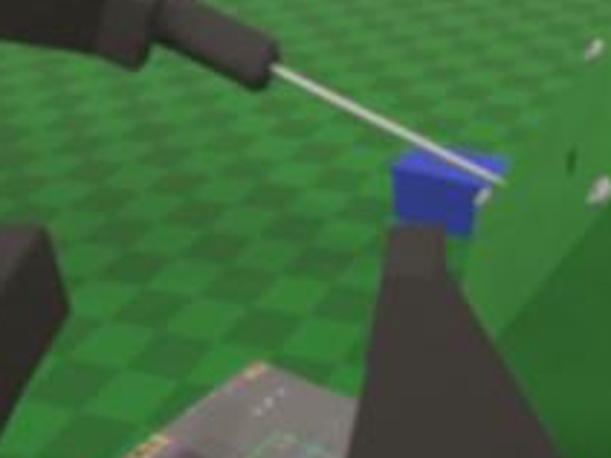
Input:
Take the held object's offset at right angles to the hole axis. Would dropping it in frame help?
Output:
No
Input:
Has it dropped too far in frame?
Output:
Yes
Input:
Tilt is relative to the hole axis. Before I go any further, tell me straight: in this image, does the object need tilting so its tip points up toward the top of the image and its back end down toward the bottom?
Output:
No
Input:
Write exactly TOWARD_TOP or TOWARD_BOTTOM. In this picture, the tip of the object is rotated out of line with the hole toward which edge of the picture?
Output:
TOWARD_TOP
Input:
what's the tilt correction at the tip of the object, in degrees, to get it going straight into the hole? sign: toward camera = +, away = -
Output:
-3°
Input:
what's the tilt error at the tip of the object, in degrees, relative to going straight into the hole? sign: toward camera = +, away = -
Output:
+3°
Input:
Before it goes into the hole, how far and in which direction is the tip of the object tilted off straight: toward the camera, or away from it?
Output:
3° toward the camera
